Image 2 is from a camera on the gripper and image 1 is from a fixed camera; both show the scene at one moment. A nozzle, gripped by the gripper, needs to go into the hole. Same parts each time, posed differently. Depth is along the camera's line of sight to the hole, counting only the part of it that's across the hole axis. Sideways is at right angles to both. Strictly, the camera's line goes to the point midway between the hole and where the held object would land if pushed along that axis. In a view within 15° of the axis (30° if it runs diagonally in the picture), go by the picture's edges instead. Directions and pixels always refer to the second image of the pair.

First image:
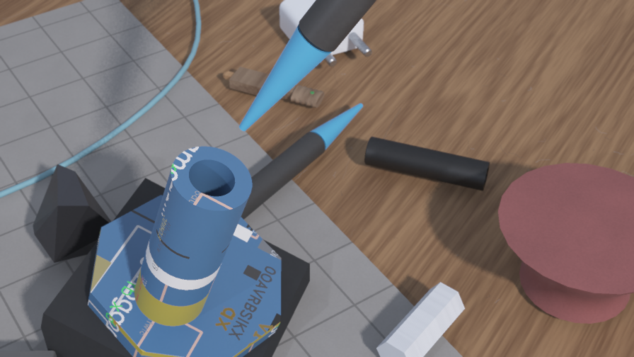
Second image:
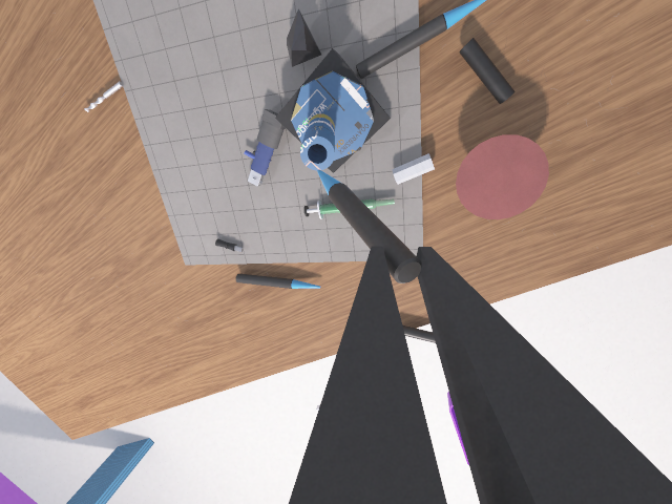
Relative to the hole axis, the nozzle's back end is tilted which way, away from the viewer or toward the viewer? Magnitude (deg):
toward, 4.9°
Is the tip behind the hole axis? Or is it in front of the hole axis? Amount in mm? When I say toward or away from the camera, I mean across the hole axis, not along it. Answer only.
behind, 2.1 mm
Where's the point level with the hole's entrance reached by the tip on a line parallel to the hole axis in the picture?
[320, 157]
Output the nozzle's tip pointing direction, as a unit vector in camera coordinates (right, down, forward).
[-0.35, -0.55, 0.76]

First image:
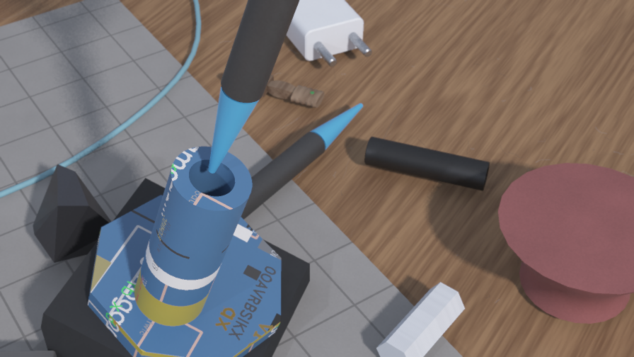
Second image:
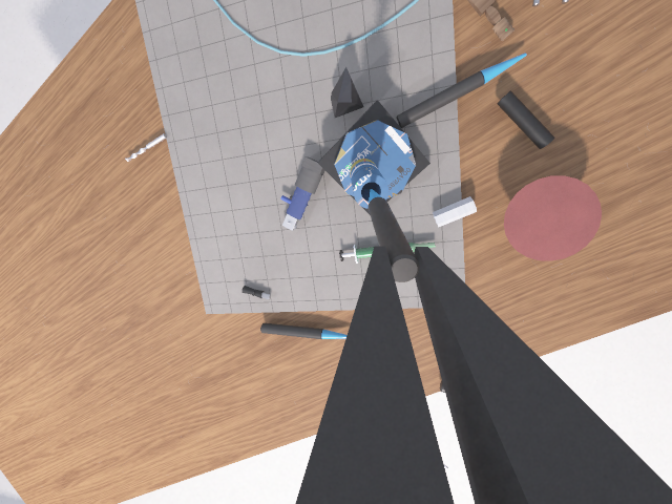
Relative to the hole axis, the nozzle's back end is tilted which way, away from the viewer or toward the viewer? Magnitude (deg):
away, 0.2°
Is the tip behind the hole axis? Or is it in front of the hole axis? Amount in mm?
in front, 1.2 mm
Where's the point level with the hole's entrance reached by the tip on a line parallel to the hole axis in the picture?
[371, 190]
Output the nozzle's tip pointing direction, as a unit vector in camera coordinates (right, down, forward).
[0.00, -0.45, 0.89]
